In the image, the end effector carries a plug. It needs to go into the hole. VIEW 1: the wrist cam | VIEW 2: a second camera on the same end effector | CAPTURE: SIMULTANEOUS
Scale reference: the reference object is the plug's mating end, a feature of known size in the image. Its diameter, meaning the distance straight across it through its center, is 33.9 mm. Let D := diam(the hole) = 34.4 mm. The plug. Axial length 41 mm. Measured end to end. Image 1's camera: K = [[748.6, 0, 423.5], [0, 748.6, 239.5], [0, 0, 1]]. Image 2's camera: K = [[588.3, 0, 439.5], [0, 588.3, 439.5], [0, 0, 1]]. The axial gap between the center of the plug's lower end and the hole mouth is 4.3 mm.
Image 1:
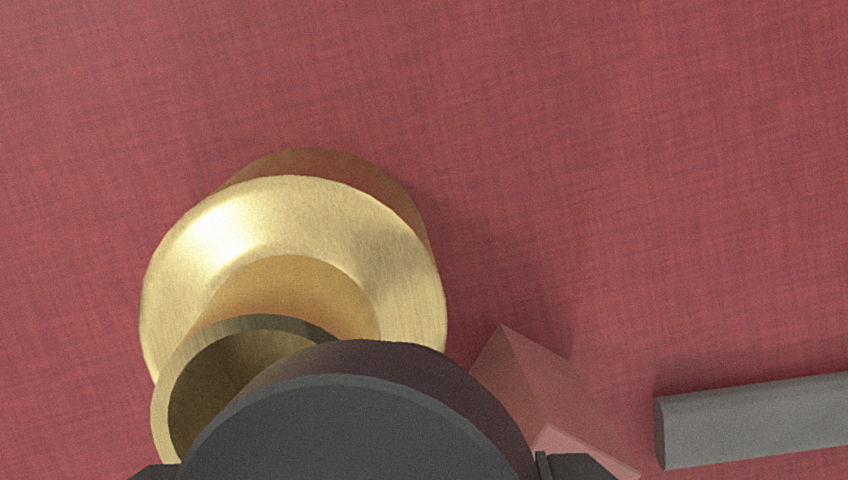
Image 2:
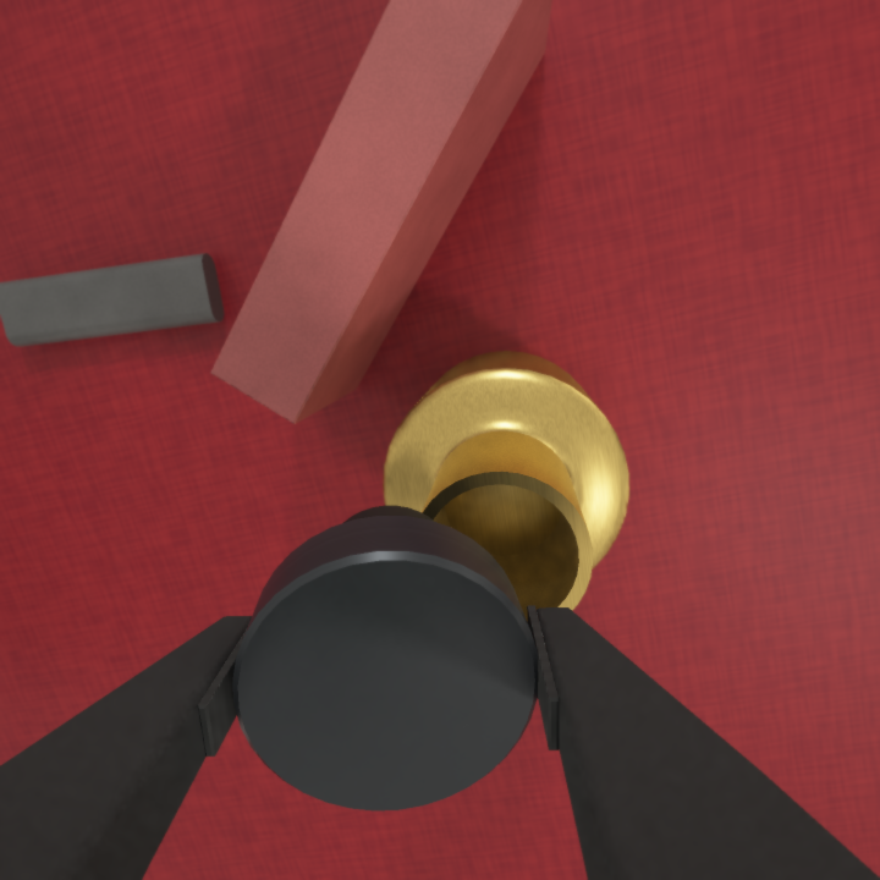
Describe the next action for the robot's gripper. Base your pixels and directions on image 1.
Tilt the plug's back end 12 degrees to the right, pivoting on its leading end. Move the plug 23.8 mm to the left and 4.6 mm further from the camera. Then push it straight in.
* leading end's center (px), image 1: [402, 421]
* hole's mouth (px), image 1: [265, 420]
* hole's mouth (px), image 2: [500, 558]
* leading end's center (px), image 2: [389, 566]
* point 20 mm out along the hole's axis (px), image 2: [498, 603]
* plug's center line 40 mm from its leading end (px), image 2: [389, 690]
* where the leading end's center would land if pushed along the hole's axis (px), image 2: [393, 558]
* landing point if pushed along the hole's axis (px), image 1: [402, 410]
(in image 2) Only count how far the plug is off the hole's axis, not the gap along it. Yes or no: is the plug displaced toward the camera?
No
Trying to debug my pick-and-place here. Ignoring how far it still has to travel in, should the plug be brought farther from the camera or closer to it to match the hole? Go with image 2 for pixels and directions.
Closer
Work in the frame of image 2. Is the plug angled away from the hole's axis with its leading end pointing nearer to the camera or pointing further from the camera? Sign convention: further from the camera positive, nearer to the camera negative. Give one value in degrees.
0
